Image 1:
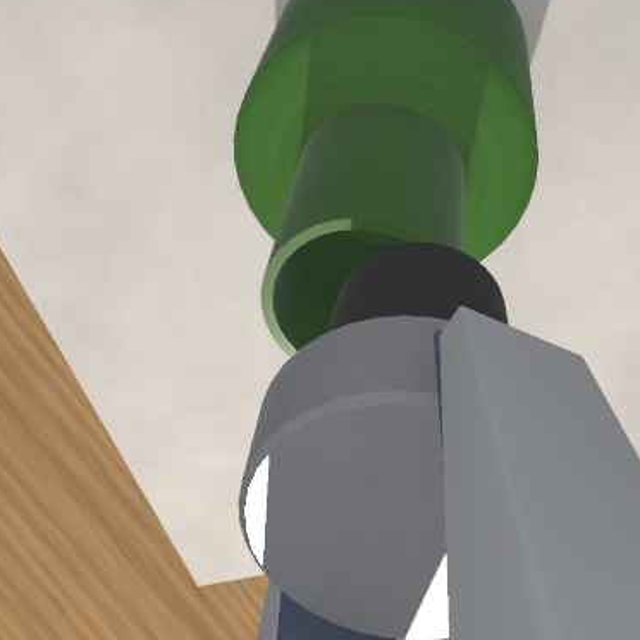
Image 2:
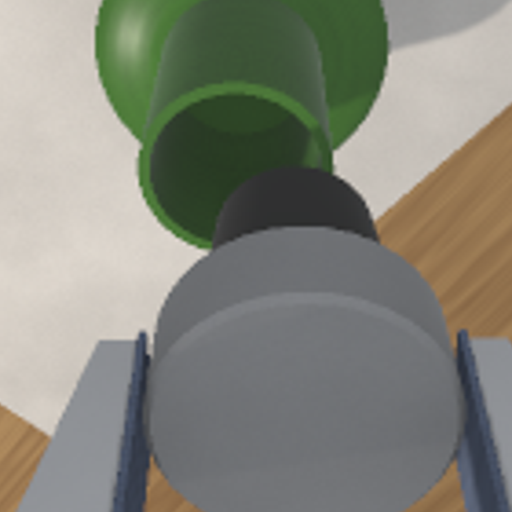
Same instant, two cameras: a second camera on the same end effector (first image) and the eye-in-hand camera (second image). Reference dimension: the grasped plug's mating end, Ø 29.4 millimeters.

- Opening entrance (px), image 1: [360, 306]
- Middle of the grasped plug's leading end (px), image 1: [421, 313]
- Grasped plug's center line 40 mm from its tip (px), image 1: [408, 498]
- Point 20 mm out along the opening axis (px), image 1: [348, 380]
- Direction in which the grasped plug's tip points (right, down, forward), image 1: [0.08, -0.51, 0.86]
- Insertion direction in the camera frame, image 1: [0.09, -0.50, 0.86]
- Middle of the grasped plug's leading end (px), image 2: [294, 235]
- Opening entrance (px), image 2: [235, 172]
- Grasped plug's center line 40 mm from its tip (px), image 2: [302, 400]
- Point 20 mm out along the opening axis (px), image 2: [232, 235]
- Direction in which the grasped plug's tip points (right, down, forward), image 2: [0.01, -0.47, 0.88]
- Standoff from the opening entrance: 10 mm
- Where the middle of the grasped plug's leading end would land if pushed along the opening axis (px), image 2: [293, 205]
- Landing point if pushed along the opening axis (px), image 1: [423, 280]
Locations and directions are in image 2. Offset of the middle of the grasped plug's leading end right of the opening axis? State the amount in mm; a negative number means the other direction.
10
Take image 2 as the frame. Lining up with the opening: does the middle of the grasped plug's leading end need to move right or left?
Left
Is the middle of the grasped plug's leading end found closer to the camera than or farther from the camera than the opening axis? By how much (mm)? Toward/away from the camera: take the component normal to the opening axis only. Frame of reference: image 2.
Farther, 7 mm
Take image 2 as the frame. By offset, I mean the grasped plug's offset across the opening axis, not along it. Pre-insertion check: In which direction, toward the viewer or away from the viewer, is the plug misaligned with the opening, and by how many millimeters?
Away from the viewer, 7 mm
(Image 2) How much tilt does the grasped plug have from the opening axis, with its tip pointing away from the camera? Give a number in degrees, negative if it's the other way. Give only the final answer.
-0.3
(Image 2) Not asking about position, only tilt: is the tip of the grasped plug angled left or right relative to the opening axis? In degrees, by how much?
0.0°
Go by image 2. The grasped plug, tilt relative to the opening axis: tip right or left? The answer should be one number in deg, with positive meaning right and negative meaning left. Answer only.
0.0
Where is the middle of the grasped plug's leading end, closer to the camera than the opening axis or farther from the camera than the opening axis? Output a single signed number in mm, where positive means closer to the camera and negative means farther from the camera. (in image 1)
7
